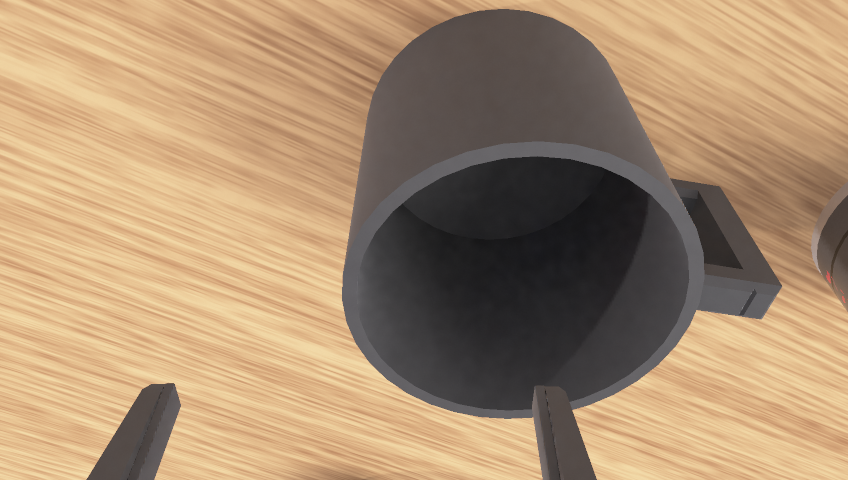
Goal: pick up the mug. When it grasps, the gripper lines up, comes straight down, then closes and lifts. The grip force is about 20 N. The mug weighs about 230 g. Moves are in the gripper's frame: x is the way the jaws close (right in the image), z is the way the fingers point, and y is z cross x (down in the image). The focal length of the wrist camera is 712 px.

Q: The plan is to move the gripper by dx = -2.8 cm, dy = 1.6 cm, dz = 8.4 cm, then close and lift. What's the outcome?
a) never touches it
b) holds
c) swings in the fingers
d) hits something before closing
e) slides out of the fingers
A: b

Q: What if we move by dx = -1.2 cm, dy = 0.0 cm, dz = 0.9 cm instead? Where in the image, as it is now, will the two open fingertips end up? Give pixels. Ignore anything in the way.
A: (125, 356) and (460, 358)
